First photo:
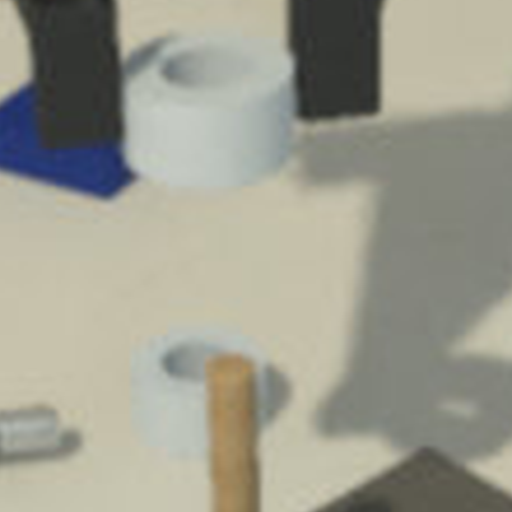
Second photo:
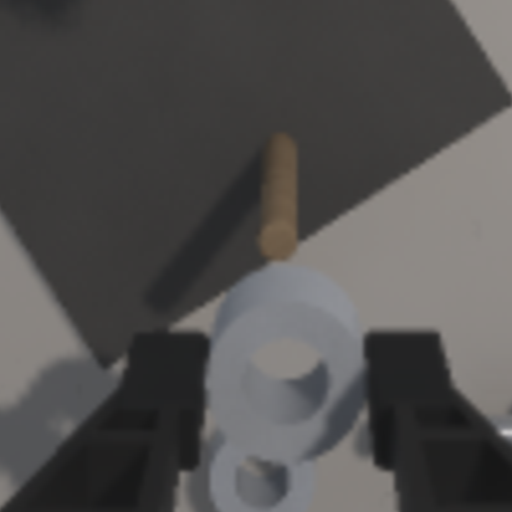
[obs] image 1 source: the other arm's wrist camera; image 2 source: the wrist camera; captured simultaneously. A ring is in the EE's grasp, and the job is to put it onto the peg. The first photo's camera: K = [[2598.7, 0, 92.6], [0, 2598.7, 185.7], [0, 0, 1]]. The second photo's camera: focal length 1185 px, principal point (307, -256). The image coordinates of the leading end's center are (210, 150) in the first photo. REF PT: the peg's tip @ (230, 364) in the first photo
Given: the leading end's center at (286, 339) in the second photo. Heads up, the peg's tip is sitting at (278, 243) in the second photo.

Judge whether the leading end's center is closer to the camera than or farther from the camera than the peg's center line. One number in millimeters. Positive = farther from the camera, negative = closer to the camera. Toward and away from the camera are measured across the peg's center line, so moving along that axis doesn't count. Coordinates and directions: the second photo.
0.9
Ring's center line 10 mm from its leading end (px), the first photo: (206, 72)
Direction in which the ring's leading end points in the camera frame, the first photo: [0.06, 0.87, 0.48]
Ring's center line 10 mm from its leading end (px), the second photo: (286, 379)
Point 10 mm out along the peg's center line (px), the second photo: (278, 271)
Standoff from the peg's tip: 29.0 mm
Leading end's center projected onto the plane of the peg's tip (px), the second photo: (286, 249)
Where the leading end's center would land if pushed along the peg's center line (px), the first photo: (219, 361)

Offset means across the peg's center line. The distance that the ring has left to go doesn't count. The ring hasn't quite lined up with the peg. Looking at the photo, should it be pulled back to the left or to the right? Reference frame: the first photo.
It should be pulled back to the right.

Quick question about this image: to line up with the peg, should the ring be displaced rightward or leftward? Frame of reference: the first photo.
It should be displaced rightward.
